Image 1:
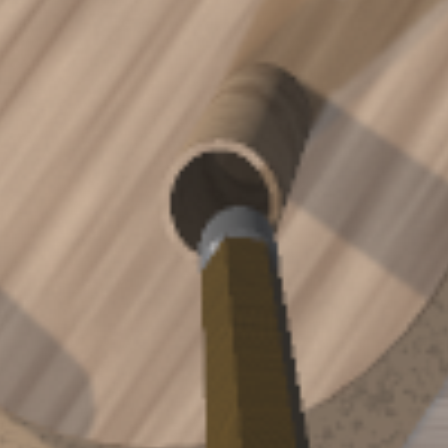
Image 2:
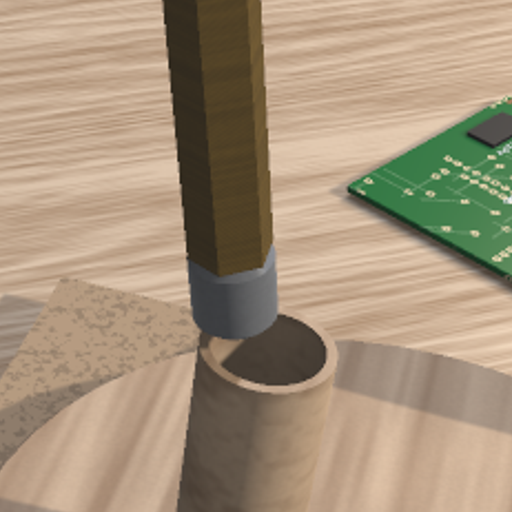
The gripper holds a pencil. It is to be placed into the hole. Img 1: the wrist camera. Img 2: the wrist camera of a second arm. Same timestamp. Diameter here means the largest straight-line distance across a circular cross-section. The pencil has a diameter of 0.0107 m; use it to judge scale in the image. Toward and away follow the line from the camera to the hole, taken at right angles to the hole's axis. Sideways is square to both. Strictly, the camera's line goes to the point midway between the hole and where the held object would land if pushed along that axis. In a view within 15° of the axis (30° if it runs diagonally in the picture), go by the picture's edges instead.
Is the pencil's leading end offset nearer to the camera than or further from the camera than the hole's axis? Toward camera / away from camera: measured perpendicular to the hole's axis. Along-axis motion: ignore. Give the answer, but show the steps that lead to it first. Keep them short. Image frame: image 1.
Image 1: leading end at (238, 245), hole at (220, 205)
Image 2: leading end at (235, 316), hole at (268, 347)
Let g be the gap along the axis, d the offset away from image 1's camera, and s the offset to the right in image 1
s ≈ 4.4 mm
In image 1 it looks 3.3 mm out along the axis: 0.34 g + 0.94 d - 0.03 s = 3.3
In image 2 it looks 3.1 mm out along the axis: 0.79 g + 0.62 d - 0.04 s = 3.1
Solving: g = 1.8 mm, d = 3.0 mm
=> Further
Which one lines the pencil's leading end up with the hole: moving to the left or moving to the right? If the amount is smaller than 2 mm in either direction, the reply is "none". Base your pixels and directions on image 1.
Left
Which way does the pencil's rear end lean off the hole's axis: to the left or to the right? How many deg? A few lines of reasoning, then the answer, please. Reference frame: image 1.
Leading end at (238, 245)
50 mm back along its center line: (255, 421)
If it were straight, that would be at (169, 419)
The difference has a component of 81.4 px to the right
At about 9.75 px/mm, that's 81.4 / 9.75 = 8.3 mm
Its rear end leans asin(8.3 / 50) = 10° that way, so its leading end points to the left
=> Right, 10 degrees
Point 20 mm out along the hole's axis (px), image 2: (290, 213)
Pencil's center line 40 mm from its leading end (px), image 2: (214, 38)
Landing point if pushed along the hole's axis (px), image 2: (233, 328)
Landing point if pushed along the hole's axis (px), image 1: (240, 240)
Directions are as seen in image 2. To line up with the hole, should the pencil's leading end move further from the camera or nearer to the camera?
Nearer
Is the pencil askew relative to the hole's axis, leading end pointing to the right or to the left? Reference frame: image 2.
Right
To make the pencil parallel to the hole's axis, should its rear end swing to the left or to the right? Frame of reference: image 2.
Right
